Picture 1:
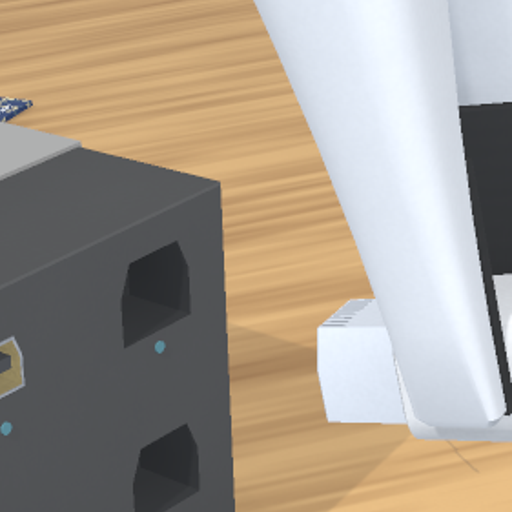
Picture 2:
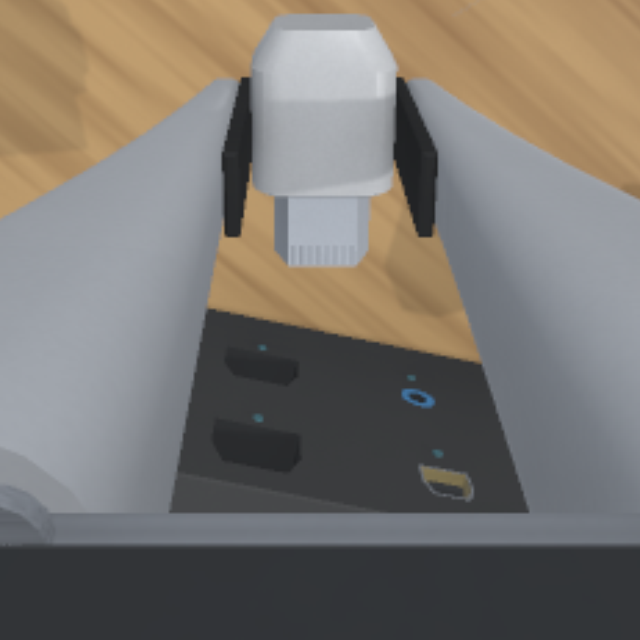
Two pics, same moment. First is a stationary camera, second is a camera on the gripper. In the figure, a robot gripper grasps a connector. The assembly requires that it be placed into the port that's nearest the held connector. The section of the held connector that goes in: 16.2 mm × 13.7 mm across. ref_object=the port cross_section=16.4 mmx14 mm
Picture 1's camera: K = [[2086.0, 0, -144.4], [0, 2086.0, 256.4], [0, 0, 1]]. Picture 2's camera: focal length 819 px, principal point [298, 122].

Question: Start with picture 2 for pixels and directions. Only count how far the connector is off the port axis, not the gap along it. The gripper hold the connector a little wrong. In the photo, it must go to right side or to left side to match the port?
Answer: Left side
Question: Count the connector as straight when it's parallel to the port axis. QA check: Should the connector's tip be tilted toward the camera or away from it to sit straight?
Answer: The tip should be tilted 12° toward the camera.
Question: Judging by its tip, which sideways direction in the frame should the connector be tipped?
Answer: Left
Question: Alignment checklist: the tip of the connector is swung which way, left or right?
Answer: right
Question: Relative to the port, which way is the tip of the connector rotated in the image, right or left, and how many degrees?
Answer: Right, 11 degrees
